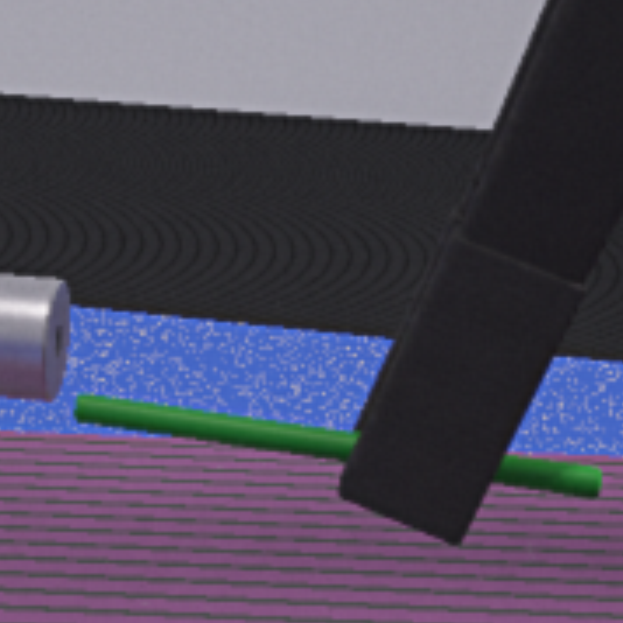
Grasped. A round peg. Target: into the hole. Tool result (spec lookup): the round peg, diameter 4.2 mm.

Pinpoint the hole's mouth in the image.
(58, 341)
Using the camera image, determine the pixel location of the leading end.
(76, 407)
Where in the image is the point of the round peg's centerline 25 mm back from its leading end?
(257, 433)
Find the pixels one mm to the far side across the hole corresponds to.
1.4
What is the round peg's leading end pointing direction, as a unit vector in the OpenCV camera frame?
[-0.98, -0.14, 0.16]
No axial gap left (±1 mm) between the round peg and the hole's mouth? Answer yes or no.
no
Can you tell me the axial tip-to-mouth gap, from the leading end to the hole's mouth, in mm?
2.8
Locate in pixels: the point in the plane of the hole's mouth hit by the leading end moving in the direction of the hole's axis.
(56, 405)
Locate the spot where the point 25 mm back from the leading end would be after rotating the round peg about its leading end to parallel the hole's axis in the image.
(257, 424)
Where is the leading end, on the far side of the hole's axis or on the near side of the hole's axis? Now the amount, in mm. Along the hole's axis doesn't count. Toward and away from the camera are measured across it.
Unclear from this view: somewhere between 2.0 mm to the near side and 9.0 mm to the far side. A closer look or another angle would help.
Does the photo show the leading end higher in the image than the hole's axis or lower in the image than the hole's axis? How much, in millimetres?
8.8 mm lower
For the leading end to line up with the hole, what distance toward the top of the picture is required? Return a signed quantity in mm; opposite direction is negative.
+8.8
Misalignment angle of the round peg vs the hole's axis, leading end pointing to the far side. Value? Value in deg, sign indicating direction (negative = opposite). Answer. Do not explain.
-1
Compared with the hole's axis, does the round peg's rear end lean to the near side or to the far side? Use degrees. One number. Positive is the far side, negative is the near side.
+1
